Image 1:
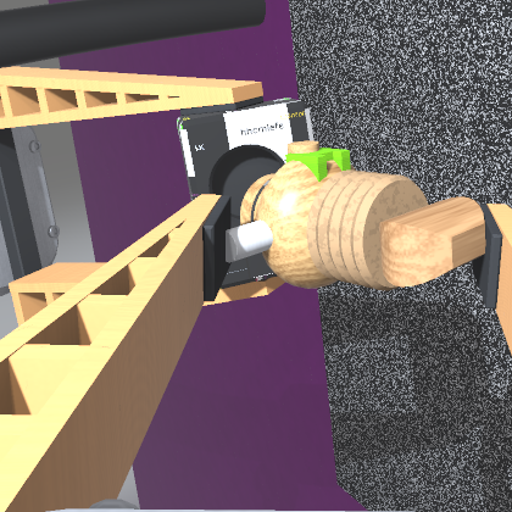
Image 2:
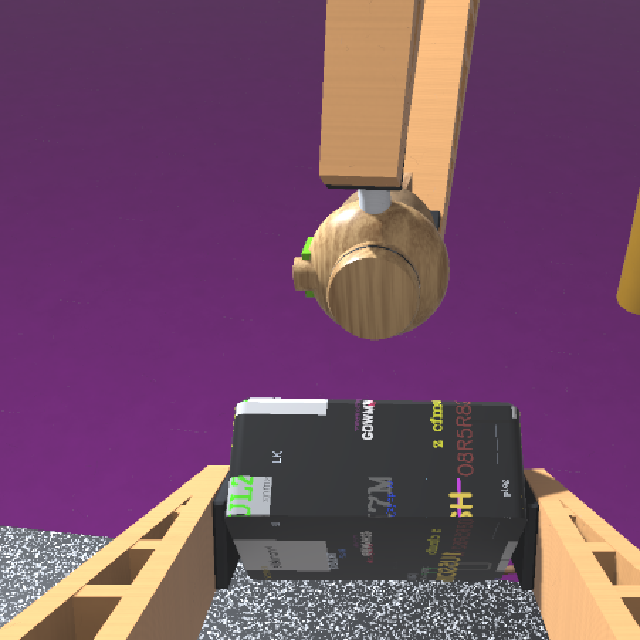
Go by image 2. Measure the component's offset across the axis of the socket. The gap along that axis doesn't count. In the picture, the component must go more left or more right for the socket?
More left
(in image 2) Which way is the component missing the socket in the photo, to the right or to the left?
It's missing it to the right.
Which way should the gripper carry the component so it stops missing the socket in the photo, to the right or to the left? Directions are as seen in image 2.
It should carry it to the left.
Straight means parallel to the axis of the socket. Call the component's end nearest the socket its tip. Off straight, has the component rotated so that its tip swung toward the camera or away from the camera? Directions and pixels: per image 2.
Toward the camera
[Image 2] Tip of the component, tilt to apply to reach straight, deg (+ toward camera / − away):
-32°
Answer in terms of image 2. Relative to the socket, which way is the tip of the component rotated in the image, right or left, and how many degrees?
Left, 4 degrees
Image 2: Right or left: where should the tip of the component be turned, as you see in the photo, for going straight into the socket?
right
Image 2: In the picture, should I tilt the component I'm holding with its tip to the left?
No
